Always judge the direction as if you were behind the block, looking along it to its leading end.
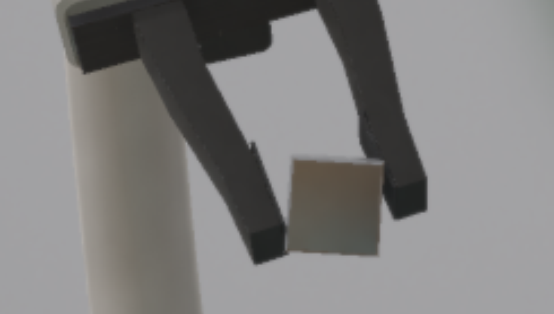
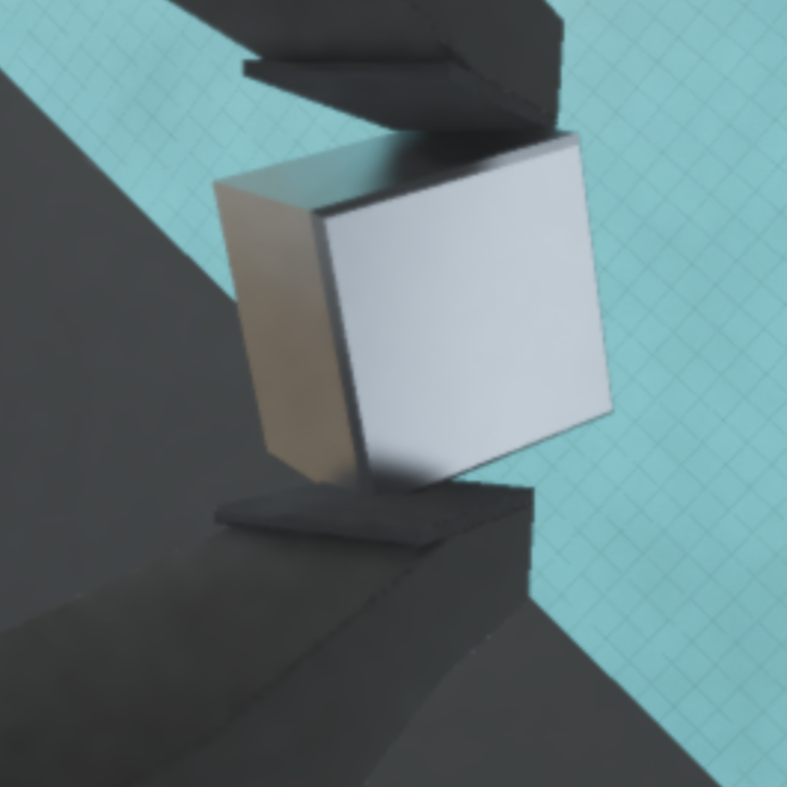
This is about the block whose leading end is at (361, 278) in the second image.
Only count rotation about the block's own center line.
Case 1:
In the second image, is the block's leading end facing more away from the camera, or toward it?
Away
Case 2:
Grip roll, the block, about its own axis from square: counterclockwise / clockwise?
Counterclockwise
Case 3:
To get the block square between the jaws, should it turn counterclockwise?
No
